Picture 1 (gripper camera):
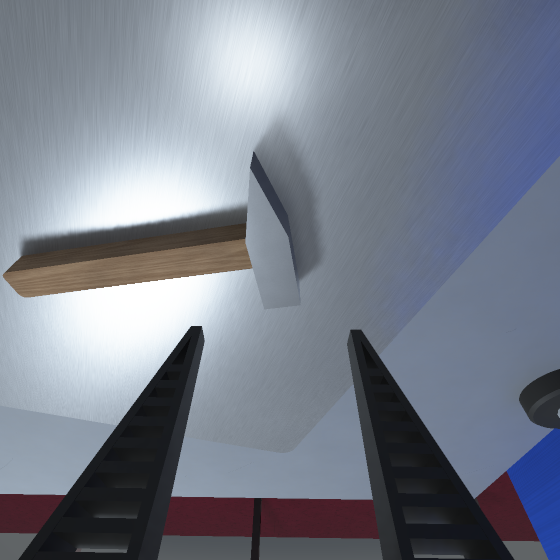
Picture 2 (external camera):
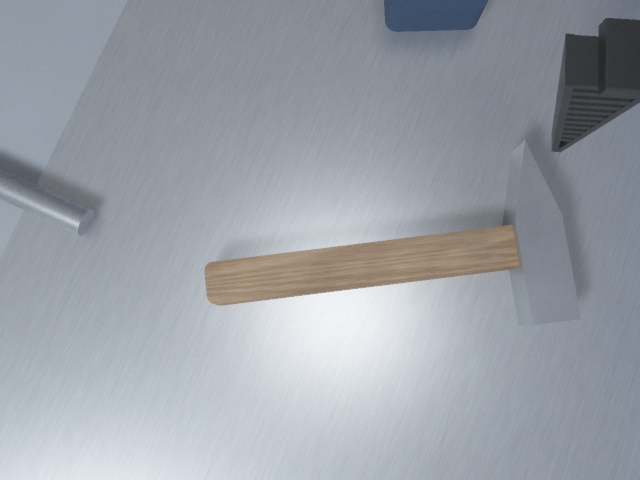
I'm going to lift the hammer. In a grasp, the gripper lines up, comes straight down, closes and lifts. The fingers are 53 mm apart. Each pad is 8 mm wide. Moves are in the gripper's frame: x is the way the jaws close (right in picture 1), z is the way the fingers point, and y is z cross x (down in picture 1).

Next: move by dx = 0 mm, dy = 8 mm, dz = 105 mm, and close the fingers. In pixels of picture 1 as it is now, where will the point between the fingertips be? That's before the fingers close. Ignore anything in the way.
(279, 214)

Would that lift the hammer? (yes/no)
yes

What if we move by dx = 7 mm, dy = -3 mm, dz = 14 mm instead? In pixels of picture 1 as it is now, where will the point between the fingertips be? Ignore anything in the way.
(294, 303)

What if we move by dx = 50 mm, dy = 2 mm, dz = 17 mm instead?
(400, 310)

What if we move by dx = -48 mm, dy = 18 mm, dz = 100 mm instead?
(203, 230)

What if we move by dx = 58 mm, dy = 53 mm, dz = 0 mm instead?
(398, 412)
